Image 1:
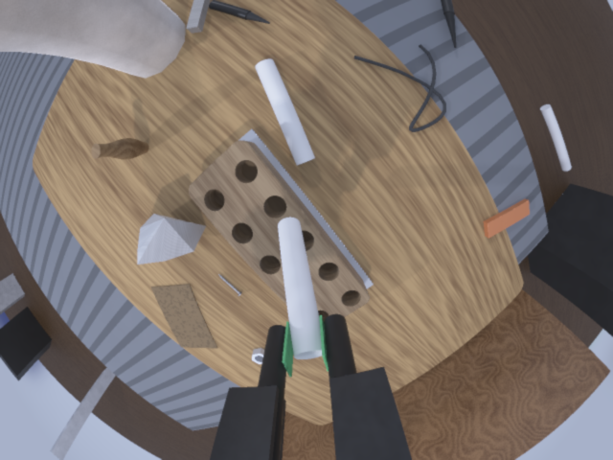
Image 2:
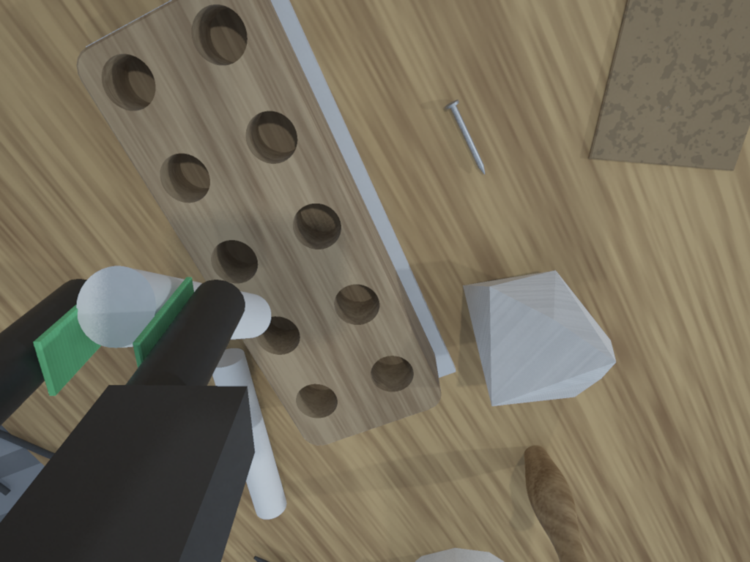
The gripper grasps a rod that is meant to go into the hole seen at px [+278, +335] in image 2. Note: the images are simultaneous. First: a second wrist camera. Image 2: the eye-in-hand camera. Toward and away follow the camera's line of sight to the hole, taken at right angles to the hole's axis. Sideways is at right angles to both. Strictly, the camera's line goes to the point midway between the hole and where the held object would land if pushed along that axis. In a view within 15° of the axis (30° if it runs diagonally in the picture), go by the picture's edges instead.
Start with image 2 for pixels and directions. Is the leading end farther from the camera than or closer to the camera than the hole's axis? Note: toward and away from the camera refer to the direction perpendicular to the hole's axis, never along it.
closer
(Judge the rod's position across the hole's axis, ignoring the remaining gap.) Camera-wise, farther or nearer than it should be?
Nearer
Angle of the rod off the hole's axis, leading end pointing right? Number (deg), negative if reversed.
13.6
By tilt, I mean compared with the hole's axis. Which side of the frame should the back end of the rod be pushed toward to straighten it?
Right
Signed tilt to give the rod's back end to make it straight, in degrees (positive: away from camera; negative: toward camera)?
+25.8°
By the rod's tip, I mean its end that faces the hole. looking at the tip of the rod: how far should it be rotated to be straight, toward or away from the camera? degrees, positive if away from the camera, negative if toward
-25.8°
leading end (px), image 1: (289, 225)
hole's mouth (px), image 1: (275, 207)
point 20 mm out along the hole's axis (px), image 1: (271, 213)
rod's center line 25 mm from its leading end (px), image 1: (293, 251)
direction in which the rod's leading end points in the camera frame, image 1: [-0.16, -0.71, 0.69]
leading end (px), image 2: (249, 315)
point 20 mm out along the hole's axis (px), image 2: (268, 362)
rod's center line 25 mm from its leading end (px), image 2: (228, 314)
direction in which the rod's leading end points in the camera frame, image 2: [0.06, 0.08, 1.00]
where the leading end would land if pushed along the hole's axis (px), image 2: (254, 304)
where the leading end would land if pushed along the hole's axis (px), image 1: (289, 221)
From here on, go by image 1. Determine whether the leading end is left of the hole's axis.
no
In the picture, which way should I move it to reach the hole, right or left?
left
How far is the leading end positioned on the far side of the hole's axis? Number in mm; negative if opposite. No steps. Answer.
7
